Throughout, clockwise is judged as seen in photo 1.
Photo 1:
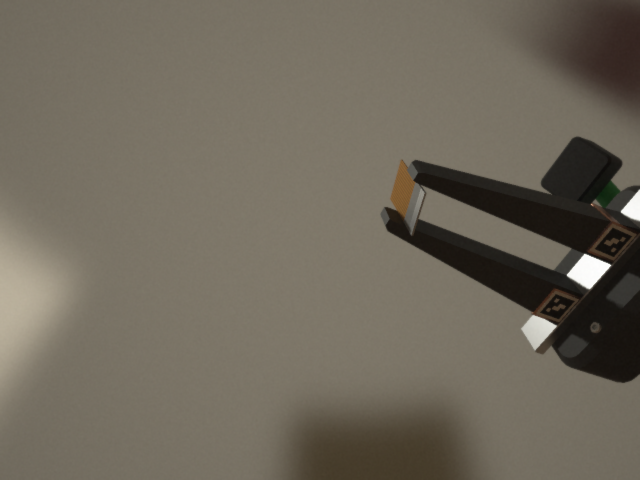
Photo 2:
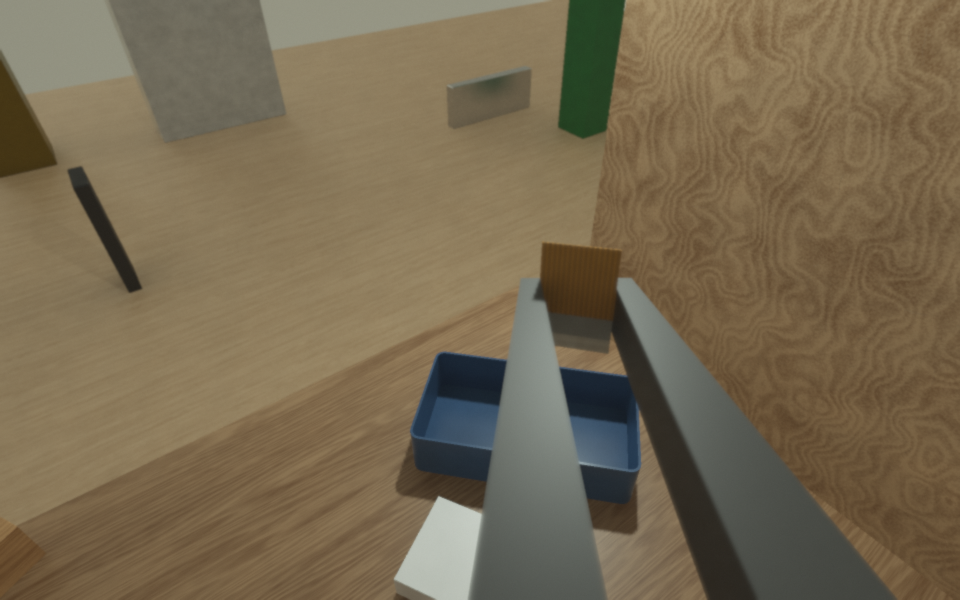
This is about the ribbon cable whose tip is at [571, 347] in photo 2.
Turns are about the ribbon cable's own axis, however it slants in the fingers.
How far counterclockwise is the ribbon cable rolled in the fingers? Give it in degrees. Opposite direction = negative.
16

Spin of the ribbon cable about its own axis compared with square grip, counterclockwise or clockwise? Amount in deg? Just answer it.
16 degrees counterclockwise
